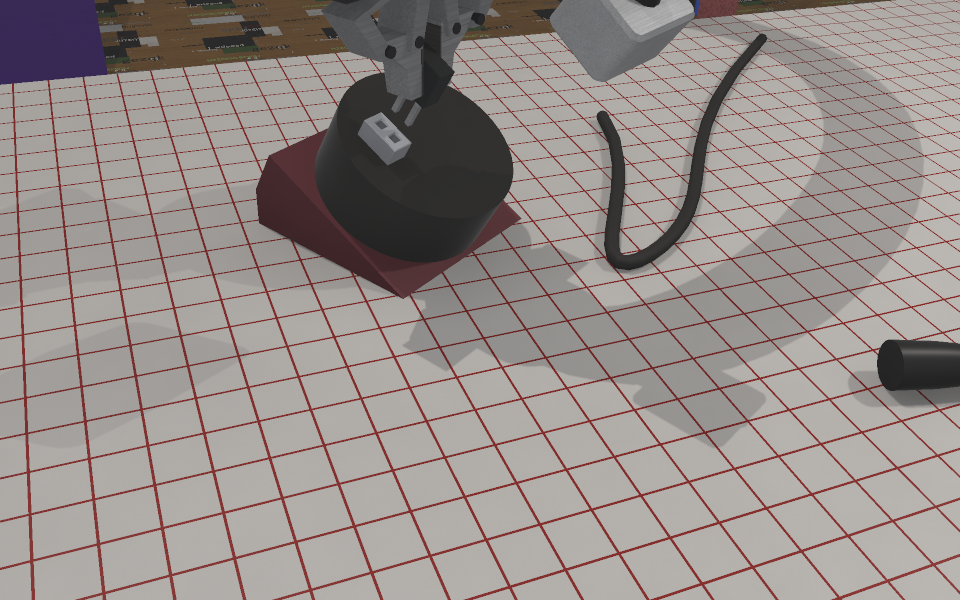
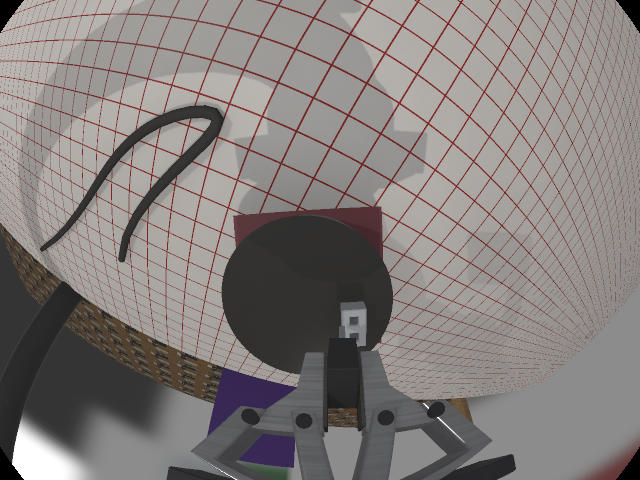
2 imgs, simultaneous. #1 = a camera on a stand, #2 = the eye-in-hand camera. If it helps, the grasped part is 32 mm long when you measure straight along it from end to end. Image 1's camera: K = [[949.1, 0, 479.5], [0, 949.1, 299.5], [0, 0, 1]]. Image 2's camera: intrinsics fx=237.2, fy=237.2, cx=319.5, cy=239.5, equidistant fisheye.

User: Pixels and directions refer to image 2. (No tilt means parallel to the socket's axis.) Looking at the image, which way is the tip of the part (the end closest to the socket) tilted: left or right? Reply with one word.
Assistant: right

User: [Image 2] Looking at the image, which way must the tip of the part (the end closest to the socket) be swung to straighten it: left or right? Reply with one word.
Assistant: left

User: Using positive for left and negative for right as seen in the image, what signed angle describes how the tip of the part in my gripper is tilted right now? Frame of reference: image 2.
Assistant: -2.1°

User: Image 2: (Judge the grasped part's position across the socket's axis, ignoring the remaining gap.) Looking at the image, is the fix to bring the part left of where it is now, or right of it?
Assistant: The fix is to bring it right.

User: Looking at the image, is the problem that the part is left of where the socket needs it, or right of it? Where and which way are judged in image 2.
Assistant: It's left of it.
